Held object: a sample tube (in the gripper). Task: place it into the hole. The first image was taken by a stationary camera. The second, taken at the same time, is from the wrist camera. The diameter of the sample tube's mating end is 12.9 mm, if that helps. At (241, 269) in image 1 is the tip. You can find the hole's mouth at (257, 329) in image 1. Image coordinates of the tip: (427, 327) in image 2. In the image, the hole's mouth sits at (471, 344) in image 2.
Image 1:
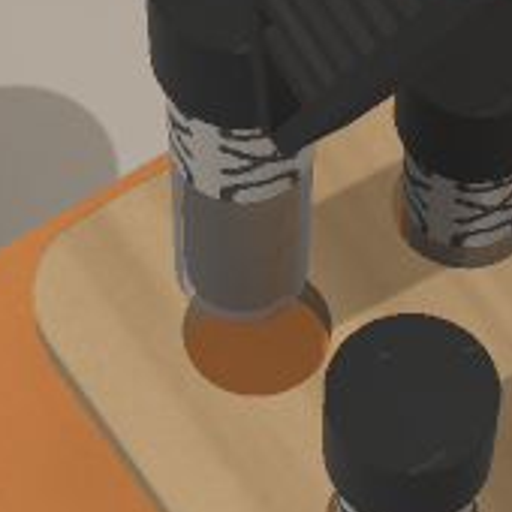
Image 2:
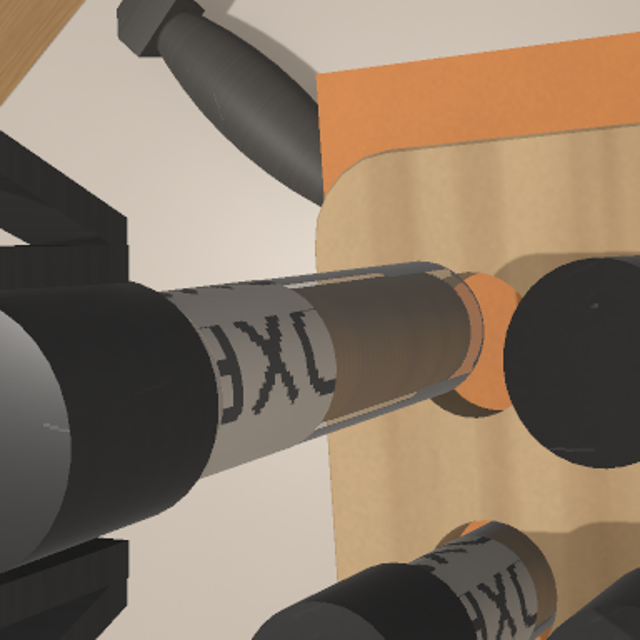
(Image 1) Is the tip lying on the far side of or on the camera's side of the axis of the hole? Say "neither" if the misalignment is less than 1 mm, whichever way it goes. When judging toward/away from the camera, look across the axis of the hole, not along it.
far side
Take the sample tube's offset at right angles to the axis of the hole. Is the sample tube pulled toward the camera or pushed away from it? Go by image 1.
pushed
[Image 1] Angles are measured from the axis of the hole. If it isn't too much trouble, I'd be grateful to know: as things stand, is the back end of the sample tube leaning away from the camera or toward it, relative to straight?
Toward
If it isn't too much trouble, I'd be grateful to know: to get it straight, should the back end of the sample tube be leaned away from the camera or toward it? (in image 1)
Away
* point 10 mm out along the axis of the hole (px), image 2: (422, 354)
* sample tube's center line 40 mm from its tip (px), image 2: (120, 398)
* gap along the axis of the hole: 8.9 mm
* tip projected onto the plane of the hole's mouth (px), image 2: (470, 321)
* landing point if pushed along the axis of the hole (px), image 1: (243, 311)
